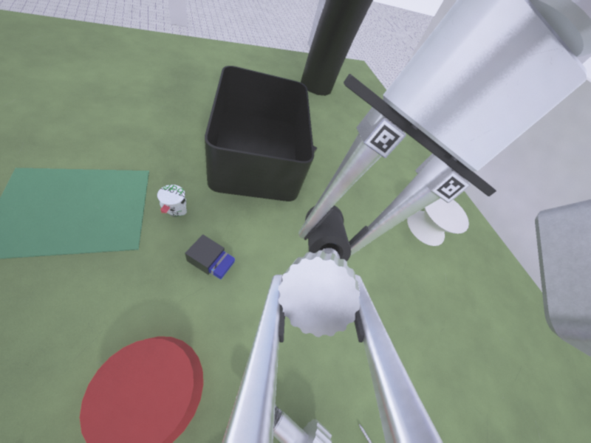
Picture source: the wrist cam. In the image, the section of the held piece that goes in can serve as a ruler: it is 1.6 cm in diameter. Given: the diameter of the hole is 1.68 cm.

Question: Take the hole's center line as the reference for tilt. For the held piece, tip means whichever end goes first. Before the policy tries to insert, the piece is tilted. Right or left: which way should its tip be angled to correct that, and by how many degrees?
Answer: Left, 6 degrees
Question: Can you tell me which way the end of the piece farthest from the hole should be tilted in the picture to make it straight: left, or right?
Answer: Right
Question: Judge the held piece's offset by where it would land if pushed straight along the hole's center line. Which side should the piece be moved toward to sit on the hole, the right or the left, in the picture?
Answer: right
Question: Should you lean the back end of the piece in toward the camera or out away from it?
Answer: away
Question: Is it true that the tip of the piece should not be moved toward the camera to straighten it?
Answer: No
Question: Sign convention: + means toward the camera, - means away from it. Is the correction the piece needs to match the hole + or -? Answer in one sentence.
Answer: The correction is -.
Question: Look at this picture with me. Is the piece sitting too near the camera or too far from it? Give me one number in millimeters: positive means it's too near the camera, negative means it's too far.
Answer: +1.8 mm
